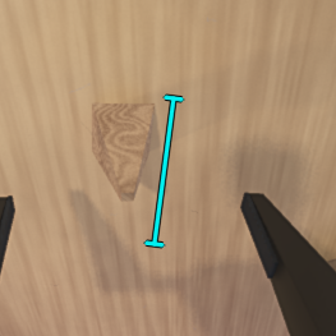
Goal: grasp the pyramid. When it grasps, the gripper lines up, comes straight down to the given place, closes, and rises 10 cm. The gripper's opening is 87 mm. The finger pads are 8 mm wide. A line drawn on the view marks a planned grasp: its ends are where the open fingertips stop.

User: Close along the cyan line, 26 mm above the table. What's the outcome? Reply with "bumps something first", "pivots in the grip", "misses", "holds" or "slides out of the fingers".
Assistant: misses
